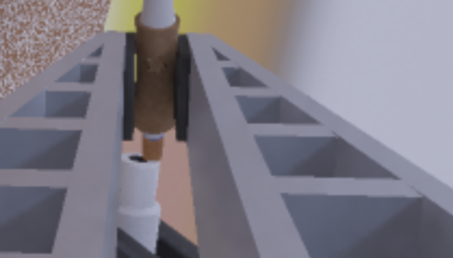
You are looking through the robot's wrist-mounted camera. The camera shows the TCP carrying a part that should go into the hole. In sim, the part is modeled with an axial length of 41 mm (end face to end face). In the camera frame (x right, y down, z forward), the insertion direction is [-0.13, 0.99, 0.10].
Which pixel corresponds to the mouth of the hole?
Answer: (138, 158)

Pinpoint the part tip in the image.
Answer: (152, 155)

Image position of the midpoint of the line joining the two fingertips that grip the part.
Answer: (154, 72)

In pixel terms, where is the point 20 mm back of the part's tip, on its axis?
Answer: (155, 61)

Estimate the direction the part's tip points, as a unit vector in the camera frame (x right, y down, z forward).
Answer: [-0.02, 0.89, 0.45]

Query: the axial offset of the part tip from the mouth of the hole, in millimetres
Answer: 6.1 mm

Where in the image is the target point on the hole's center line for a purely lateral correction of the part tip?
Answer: (142, 129)

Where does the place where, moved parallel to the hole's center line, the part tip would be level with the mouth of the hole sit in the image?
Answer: (147, 187)

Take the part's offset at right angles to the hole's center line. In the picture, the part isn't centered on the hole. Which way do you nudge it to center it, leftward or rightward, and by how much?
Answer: Leftward, 2.4 mm

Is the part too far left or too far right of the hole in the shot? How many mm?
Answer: Right, 2.4 mm

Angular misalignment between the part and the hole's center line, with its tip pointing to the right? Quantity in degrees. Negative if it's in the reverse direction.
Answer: 5

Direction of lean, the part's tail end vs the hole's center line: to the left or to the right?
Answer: Left

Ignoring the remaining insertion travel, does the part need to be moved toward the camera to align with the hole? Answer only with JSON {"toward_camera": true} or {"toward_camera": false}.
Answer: {"toward_camera": false}

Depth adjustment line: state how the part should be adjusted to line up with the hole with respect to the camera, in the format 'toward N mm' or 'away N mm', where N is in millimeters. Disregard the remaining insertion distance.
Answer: away 16.2 mm

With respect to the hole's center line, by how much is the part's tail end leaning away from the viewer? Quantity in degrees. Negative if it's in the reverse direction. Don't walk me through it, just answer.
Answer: -21

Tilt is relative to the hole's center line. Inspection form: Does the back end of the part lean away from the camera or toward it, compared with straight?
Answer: The back end leans 21° toward the camera.

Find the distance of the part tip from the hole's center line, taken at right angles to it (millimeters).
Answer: 16.4 mm
